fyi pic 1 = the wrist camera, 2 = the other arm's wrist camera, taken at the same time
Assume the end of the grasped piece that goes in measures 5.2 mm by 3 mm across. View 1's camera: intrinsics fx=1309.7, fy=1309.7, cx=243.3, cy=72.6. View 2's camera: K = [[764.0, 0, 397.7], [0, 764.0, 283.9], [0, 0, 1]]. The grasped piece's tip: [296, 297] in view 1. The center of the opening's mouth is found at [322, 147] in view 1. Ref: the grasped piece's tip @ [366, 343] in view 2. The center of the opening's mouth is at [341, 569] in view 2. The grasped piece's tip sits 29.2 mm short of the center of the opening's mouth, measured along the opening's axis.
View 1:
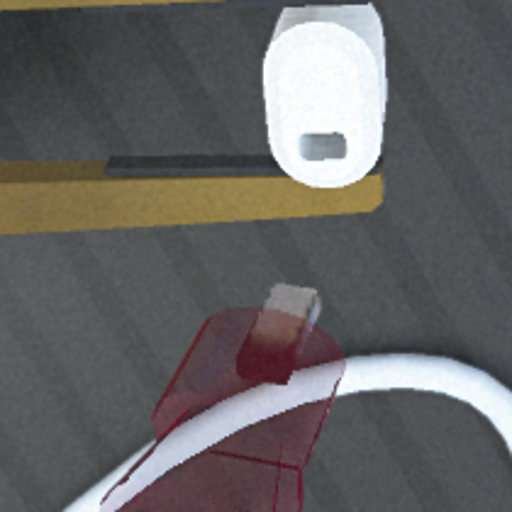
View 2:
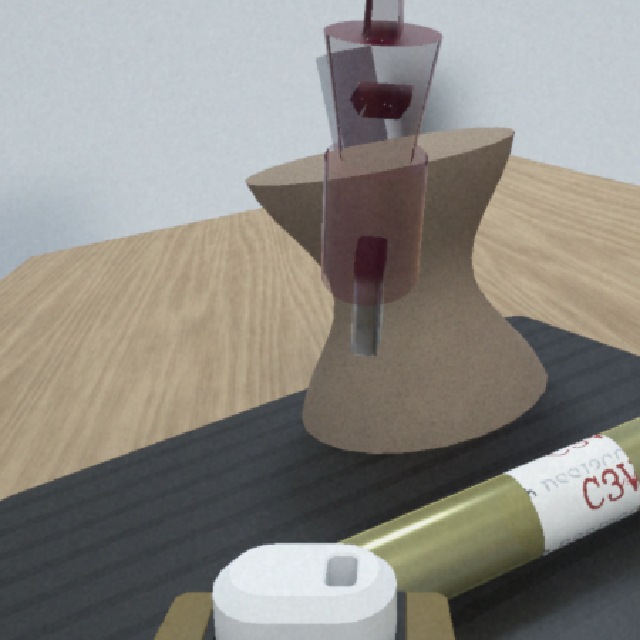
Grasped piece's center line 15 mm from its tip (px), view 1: [251, 391]
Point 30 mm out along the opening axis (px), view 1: [295, 273]
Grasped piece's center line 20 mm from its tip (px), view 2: [376, 170]
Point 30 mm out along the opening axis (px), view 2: [336, 336]
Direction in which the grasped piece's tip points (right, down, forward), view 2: [-0.07, 0.89, 0.45]
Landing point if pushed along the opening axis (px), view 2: [369, 570]
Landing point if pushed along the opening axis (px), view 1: [322, 171]

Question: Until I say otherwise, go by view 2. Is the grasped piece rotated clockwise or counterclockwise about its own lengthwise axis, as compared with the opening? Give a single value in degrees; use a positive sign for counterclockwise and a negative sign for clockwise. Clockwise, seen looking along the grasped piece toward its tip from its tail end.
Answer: -4

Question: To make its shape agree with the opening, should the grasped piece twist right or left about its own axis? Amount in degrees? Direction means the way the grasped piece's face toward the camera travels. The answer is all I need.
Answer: 4 degrees right

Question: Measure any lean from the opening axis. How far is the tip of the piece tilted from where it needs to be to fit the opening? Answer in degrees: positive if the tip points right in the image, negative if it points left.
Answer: -3°

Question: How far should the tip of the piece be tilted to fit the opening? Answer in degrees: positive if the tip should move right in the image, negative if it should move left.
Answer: +3°

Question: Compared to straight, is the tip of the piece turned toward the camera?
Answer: No

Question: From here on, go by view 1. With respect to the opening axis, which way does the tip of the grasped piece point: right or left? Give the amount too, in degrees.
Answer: 9 degrees right

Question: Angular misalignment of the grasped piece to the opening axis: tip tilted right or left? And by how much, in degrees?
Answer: 9 degrees right
